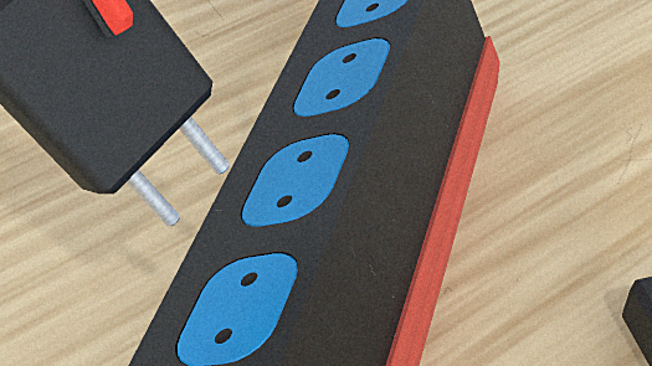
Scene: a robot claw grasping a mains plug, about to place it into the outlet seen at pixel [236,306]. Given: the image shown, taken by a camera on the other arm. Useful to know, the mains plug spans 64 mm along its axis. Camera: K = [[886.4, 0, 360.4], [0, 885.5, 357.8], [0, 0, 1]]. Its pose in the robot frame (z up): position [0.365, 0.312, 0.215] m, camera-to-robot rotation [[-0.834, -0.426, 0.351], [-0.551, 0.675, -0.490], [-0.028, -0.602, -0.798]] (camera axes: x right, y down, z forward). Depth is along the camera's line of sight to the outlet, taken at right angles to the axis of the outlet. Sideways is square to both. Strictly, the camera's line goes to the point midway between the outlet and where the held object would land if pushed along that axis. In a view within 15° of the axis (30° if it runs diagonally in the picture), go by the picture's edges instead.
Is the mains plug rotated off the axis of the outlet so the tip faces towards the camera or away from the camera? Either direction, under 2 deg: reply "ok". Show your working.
Tip at x=199, y=195
50 mm back along its center line: x=58, y=32
If it were straight, that would be at x=76, y=25
The difference has a component of 5.9 px away from the camera
At about 1.29 px/mm, that's 5.9 / 1.29 = 4.6 mm
Its back end leans asin(4.6 / 50) = 5° that way, so its tip points towards the camera
Answer: towards
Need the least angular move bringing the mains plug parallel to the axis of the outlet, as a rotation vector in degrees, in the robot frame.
[2, -7, 0]
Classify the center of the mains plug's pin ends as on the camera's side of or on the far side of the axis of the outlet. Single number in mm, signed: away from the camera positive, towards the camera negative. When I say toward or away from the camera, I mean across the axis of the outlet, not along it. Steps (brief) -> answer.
Tip at x=199, y=195, outlet at x=236, y=306
Gap along the axis ≈ 17.7 mm
Pushed straight in, it lands at x=234, y=244
Its miss has a component of 51.8 px away from the camera
Scale that way ≈ 2.08 px/mm
Offset = 51.8 / 2.08 = 24.9 mm
Answer: +24.9
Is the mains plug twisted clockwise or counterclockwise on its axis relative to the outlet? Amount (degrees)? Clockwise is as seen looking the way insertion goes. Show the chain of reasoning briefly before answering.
Across its tip, its midline runs from x=168, y=227 to x=228, y=164
Matched to the outlet, that would run from x=182, y=226 to x=215, y=166
So it's rolled about 29° clockwise
Answer: clockwise, 29 deg
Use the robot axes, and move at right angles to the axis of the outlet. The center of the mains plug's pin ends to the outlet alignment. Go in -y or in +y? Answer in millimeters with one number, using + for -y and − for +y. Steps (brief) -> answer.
Move right ≈ -9.2 mm, along [-0.40, -0.87, 0.29]
Move away from the camera ≈ -24.9 mm, along [0.83, -0.47, -0.28]
y: -9.2 × -0.87 + -24.9 × -0.47 = 19.7 mm
Answer: -19.7
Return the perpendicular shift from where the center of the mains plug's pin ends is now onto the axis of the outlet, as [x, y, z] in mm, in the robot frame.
[-17.2, 19.8, 4.4]
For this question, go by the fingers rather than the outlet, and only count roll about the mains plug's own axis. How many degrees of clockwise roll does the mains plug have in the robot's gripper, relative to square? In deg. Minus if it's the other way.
+29
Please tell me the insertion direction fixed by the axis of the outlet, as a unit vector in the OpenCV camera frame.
[0.42, 0.63, 0.66]
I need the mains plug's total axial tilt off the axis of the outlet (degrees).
7 deg
